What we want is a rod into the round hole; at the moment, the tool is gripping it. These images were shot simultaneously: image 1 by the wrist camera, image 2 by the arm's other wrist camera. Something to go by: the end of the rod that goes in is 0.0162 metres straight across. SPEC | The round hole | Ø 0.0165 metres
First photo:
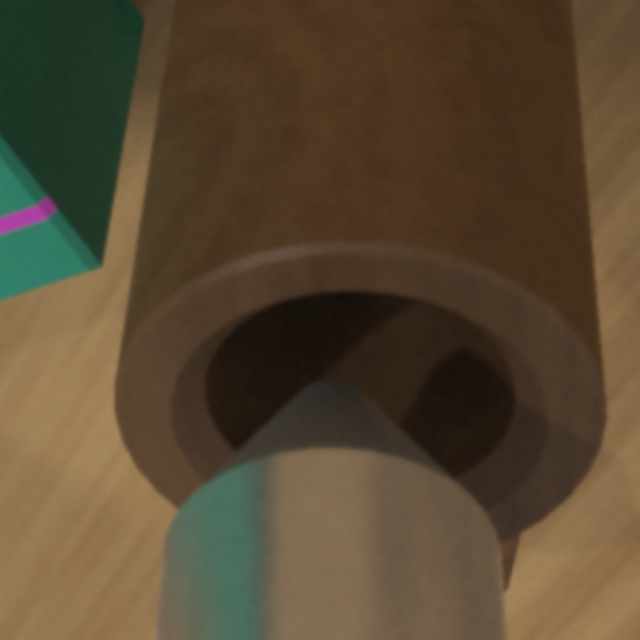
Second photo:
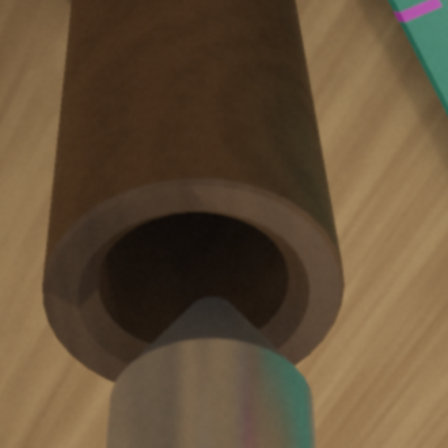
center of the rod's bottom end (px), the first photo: (330, 405)
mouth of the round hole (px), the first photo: (359, 422)
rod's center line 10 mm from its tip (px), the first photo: (331, 567)
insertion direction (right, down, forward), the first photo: [0.04, -0.57, 0.82]
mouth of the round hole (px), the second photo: (194, 297)
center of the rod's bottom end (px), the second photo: (212, 312)
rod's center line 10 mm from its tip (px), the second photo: (211, 410)
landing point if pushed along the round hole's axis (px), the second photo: (211, 309)
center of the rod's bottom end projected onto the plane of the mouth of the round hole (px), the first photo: (330, 402)
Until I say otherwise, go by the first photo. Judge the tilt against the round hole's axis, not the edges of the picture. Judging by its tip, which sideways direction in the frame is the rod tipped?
Left
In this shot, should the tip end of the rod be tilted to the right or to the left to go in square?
It should be tilted to the right.
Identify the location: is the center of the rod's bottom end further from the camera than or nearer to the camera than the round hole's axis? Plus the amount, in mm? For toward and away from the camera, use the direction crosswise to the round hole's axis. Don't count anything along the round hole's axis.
nearer, 1 mm
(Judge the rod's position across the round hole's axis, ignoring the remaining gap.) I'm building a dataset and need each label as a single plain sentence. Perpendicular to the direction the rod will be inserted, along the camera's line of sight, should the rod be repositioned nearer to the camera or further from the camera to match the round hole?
It should be repositioned further from the camera.
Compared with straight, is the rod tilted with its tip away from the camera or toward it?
It's tilted with its tip away from the camera.
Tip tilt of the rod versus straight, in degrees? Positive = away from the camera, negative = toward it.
+2°
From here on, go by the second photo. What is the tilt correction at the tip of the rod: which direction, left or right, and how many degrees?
Left, 3°
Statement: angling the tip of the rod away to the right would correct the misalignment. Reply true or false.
false
